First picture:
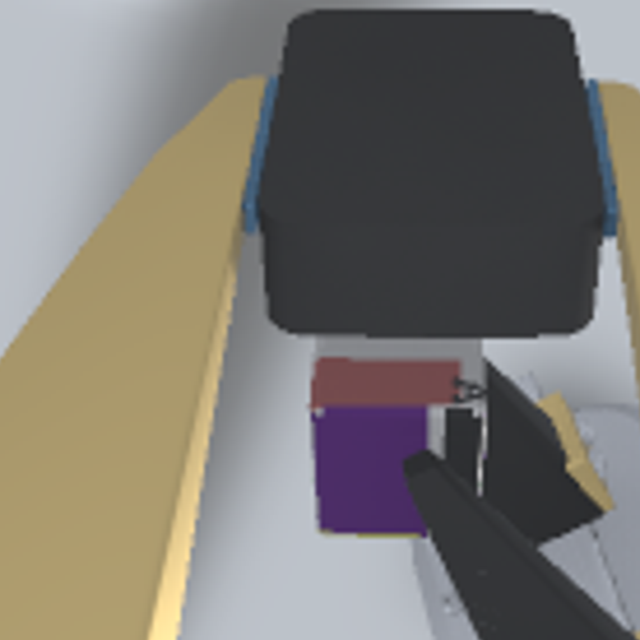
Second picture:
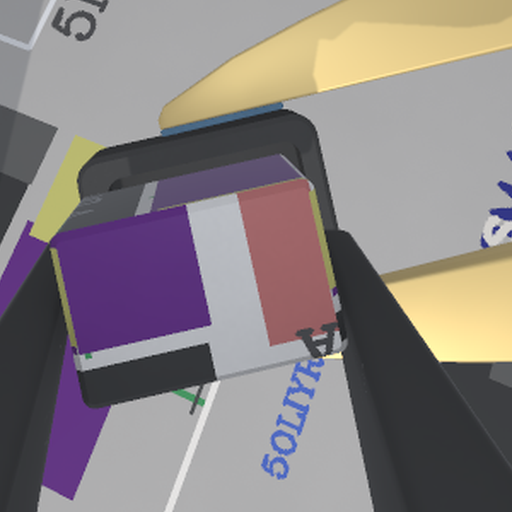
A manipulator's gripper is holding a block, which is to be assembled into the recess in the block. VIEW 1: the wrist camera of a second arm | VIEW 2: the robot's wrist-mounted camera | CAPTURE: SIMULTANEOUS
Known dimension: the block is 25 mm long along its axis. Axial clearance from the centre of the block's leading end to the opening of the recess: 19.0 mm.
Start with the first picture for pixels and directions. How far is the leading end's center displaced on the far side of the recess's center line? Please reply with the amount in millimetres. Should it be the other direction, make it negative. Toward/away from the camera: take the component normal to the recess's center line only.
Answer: 3.1
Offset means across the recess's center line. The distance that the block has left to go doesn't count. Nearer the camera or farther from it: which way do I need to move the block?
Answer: Nearer the camera.
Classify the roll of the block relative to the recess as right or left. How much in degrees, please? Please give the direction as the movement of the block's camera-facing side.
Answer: 0°
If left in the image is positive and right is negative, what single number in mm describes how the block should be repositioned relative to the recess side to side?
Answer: -2.4 mm
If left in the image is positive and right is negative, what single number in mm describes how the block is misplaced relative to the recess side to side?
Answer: +2.4 mm
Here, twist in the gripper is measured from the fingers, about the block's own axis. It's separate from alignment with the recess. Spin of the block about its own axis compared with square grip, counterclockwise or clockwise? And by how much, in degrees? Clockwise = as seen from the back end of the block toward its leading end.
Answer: counterclockwise, 11°
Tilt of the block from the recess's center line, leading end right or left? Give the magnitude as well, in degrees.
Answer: 0°
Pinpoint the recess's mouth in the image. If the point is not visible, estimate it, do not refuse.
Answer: [419, 221]
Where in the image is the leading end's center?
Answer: [399, 322]
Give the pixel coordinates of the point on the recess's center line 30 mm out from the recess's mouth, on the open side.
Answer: [417, 399]
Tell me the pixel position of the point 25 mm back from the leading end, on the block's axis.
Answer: [399, 452]
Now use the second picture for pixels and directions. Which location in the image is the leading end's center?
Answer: [197, 243]
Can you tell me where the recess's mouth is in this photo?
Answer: [216, 226]
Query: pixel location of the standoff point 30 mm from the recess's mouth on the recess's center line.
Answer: [224, 275]
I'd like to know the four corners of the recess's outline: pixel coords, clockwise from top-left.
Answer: [104, 181], [297, 138], [326, 270], [133, 314]
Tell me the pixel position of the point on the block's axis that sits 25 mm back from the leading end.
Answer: [199, 295]
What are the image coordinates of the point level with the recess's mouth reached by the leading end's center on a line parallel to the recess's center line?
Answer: [195, 216]
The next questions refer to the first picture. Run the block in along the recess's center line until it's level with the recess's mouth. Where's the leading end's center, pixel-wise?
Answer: [398, 205]
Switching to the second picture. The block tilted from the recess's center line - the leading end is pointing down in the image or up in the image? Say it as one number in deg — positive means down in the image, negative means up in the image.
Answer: 0
